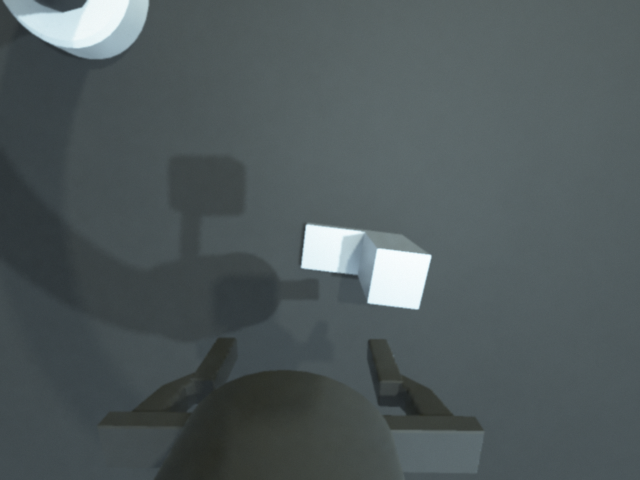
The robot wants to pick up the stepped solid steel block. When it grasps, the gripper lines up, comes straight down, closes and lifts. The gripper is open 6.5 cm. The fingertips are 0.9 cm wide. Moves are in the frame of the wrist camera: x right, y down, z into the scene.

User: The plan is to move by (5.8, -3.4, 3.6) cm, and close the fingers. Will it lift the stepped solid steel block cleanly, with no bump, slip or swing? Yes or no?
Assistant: Yes
